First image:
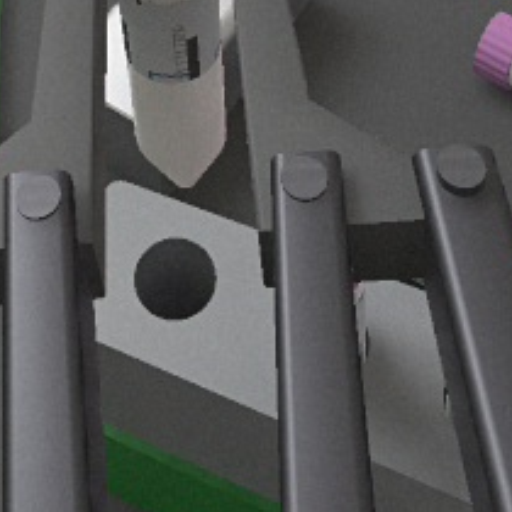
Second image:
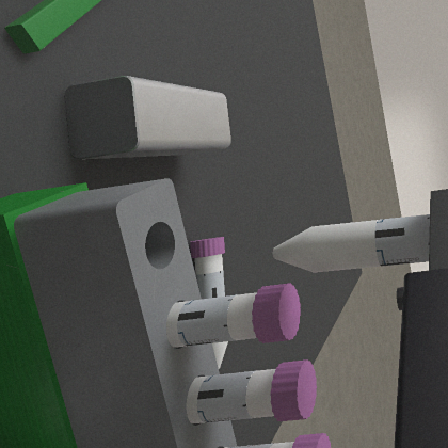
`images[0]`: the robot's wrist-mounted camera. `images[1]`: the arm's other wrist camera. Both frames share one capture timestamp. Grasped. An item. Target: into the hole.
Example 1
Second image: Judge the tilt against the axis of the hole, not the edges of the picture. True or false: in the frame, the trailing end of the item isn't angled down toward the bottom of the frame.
False
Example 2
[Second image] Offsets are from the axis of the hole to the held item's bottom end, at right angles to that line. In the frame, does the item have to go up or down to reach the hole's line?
It has to go up in the frame.
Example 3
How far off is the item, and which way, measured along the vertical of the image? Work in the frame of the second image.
7.1 mm toward the bottom
